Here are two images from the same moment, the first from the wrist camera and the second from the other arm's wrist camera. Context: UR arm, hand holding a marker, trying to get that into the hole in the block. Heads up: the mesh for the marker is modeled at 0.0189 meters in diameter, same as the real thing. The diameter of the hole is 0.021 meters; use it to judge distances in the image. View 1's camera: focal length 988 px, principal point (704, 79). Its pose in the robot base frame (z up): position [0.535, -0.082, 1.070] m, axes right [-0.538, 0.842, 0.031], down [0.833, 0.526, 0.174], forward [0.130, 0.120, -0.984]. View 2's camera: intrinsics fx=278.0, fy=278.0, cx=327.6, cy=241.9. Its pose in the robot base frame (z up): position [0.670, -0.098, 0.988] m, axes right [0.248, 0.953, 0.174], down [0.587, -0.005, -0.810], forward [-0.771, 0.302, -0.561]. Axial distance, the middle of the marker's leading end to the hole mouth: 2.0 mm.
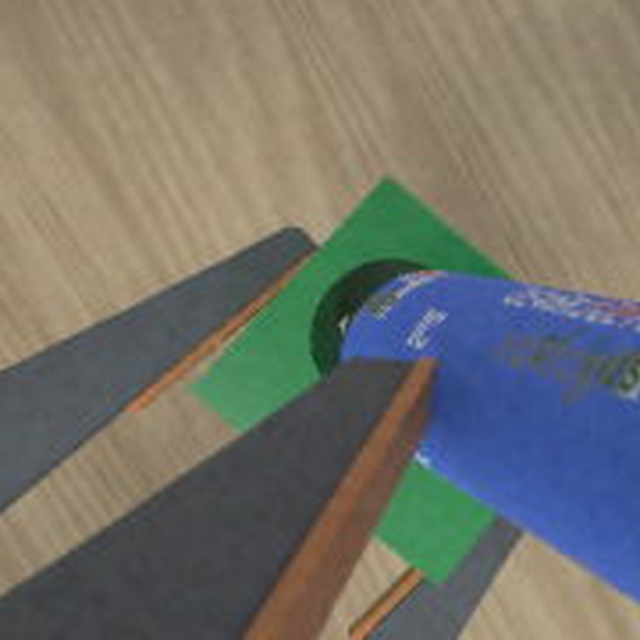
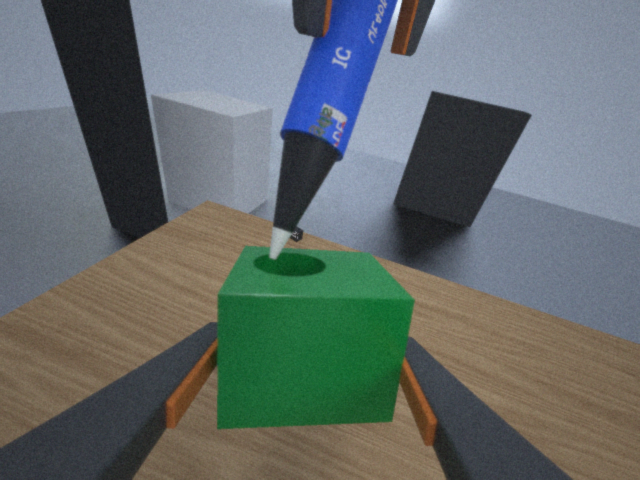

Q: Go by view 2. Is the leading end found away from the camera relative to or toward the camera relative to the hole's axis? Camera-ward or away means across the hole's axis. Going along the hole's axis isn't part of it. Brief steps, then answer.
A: Leading end at (272, 258), hole at (290, 263)
Gap along the axis ≈ 2.0 mm
Pushed straight in, it lands at (272, 265)
Its miss has a component of 2.6 px toward the camera
Scale that way ≈ 1.14 px/mm
Offset = 2.6 / 1.14 = 2.3 mm
Answer: Toward
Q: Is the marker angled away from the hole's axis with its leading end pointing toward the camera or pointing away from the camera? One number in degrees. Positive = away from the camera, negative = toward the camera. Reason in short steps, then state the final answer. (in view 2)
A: If it were straight, the marker would be seen about 72° from end-on
It's seen about 85° from end-on
Its tail end leans 85 - 72 = 13° away from the camera, so its leading end points toward the camera
Answer: -13
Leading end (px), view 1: (347, 325)
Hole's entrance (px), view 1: (388, 332)
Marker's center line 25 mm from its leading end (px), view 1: (403, 346)
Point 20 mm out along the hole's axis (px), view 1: (377, 353)
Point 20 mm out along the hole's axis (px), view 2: (295, 194)
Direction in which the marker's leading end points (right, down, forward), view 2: [-0.33, 0.94, -0.03]
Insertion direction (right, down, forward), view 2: [-0.10, 0.97, 0.24]
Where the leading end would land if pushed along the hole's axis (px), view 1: (348, 323)
